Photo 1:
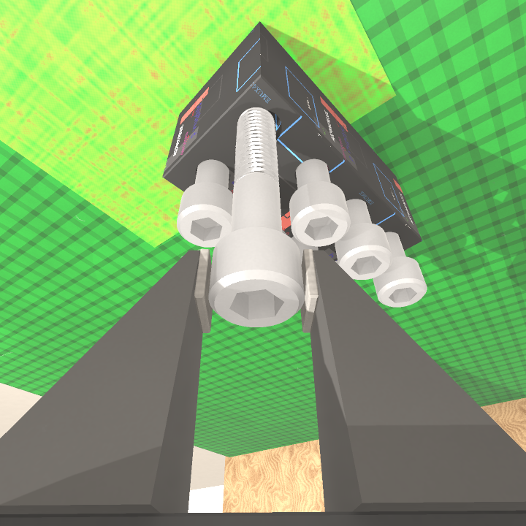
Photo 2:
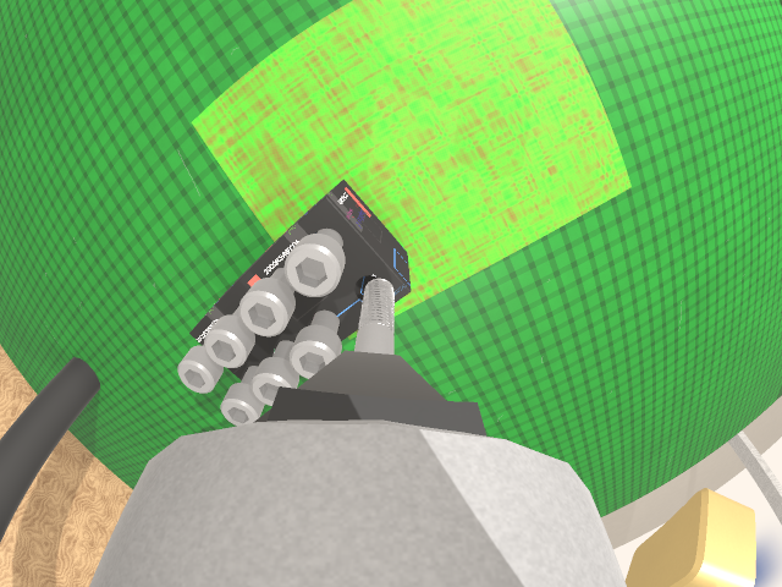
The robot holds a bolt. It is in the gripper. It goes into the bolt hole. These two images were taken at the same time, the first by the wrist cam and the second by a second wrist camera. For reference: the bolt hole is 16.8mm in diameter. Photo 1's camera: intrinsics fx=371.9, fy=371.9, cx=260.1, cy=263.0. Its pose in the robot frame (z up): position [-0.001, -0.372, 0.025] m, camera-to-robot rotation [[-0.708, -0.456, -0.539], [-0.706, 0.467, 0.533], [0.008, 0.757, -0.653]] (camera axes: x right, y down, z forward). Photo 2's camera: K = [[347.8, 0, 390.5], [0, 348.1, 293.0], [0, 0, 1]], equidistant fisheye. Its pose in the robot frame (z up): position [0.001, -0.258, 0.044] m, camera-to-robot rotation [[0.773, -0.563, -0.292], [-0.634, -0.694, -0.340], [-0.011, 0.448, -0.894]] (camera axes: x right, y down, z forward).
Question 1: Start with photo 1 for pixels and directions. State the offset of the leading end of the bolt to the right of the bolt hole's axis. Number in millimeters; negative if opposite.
-2.7
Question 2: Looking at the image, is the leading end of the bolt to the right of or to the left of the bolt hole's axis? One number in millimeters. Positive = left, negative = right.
2.7
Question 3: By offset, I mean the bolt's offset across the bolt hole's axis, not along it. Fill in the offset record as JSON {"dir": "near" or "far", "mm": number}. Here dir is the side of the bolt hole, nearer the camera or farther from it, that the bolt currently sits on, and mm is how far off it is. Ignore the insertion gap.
{"dir": "near", "mm": 5.4}
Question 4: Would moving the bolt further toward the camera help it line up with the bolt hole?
No
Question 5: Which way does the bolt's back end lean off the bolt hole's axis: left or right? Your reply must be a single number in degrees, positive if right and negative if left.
0.0
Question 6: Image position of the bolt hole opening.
[262, 128]
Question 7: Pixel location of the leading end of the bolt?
[256, 124]
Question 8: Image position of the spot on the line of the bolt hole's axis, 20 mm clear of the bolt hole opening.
[263, 154]
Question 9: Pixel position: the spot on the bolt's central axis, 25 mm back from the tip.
[256, 159]
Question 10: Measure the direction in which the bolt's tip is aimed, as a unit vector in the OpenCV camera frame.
[-0.01, -0.76, 0.65]
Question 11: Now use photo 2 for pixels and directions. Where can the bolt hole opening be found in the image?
[369, 289]
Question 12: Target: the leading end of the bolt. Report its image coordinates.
[379, 291]
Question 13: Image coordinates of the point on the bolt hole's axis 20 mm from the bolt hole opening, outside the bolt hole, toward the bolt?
[367, 307]
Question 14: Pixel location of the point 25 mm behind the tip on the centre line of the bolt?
[377, 315]
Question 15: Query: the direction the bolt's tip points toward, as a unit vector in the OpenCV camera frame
[0.01, -0.45, 0.89]
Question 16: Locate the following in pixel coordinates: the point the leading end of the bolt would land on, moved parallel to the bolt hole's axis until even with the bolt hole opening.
[380, 285]
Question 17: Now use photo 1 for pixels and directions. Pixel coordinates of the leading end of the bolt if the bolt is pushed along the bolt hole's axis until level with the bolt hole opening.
[256, 116]
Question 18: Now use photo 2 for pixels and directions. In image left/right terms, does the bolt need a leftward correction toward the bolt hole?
Yes
